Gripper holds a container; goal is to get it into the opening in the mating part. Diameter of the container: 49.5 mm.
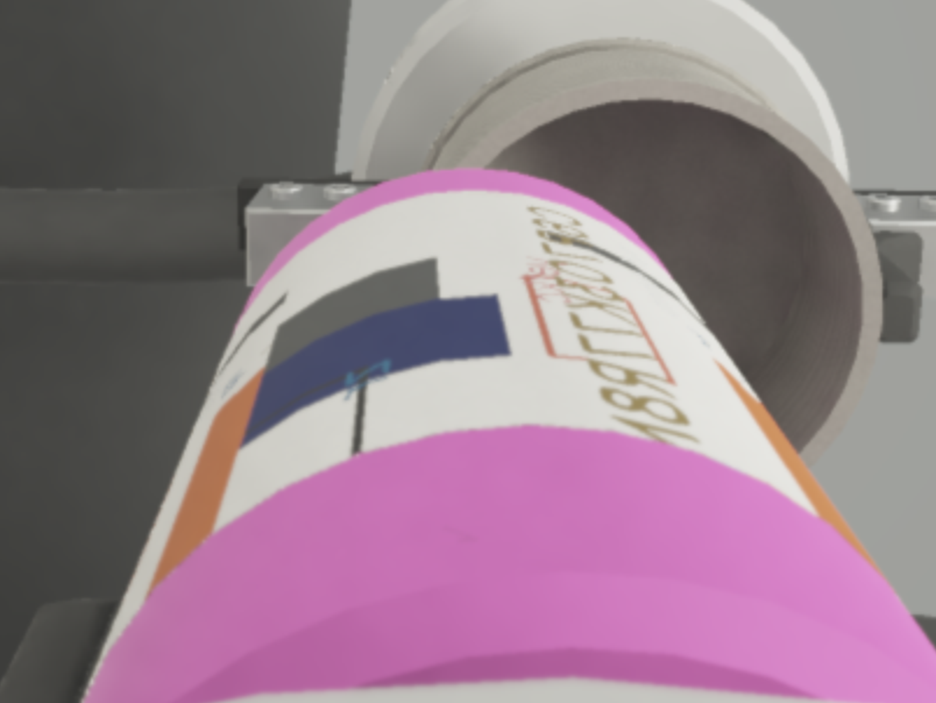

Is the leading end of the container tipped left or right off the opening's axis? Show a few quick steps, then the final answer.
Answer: Leading end at (464, 394)
30 mm back along its center line: (481, 536)
If it were straight, that would be at (460, 537)
The difference has a component of 20.8 px right
At about 12.25 px/mm, that's 20.8 / 12.25 = 1.7 mm
Its rear end leans asin(1.7 / 30) = 3° that way, so its leading end points left
Final answer: Left
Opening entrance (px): (642, 316)
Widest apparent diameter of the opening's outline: 441 px
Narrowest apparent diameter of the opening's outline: 415 px
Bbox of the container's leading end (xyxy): [248, 185, 678, 590]
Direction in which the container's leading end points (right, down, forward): [-0.05, -0.20, 0.98]
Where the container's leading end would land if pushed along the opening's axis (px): (466, 336)
